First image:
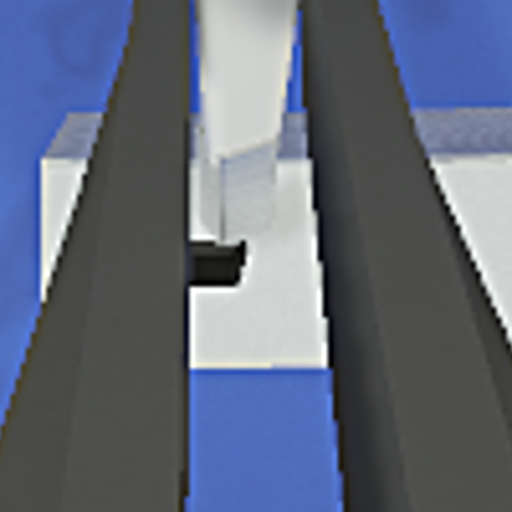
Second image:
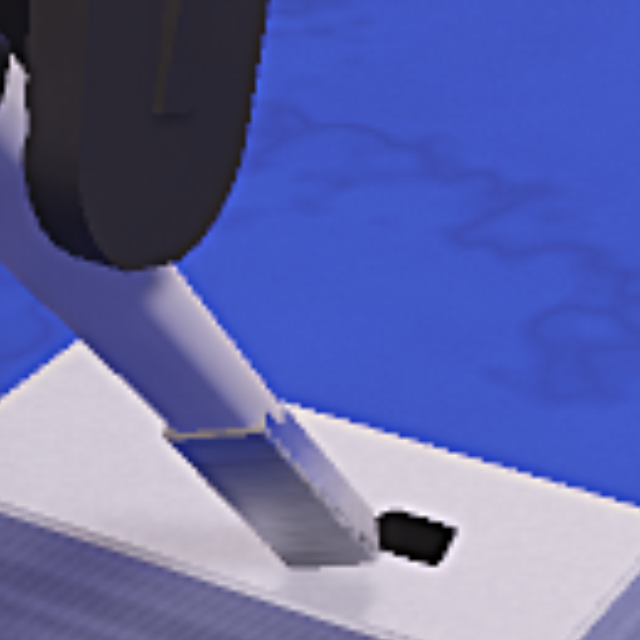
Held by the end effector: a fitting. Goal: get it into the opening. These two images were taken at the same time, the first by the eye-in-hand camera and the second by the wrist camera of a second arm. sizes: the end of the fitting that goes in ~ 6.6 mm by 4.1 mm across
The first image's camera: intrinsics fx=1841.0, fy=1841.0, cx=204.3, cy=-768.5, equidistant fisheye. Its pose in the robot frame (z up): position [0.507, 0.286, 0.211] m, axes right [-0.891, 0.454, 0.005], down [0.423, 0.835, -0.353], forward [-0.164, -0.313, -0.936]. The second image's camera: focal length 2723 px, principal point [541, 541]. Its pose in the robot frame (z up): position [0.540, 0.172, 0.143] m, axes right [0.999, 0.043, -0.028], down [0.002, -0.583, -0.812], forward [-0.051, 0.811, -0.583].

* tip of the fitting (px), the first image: [238, 222]
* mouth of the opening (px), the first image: [209, 264]
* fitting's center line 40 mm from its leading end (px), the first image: [246, 11]
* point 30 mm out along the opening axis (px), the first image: [212, 339]
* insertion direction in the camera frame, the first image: [0.00, 0.35, 0.94]
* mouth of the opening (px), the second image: [407, 535]
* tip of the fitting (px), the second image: [336, 538]
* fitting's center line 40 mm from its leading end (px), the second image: [65, 236]
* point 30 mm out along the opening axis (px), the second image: [379, 127]
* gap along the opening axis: 2 mm
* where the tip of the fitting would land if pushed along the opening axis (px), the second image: [338, 559]
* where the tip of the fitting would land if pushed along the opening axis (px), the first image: [238, 218]

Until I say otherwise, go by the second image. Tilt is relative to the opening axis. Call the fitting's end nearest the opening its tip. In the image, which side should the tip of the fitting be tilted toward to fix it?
Left

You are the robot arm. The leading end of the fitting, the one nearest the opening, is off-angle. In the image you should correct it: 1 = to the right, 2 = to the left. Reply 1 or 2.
2

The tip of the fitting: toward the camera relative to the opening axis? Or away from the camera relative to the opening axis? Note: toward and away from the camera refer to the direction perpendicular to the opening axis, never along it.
toward

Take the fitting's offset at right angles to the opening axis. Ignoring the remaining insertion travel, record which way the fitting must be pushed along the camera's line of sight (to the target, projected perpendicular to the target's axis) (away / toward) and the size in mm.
Away, 2 mm

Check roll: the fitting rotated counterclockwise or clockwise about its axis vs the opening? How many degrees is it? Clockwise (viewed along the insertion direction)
counterclockwise, 20.9 deg

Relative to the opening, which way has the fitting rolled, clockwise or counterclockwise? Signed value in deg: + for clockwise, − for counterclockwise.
-20.9

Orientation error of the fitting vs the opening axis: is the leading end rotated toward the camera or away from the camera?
away

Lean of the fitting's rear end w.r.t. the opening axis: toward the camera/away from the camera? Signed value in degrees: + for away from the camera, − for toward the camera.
-28.3

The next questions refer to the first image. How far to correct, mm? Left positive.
3 mm

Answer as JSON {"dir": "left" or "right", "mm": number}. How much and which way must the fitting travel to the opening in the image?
{"dir": "left", "mm": 3}
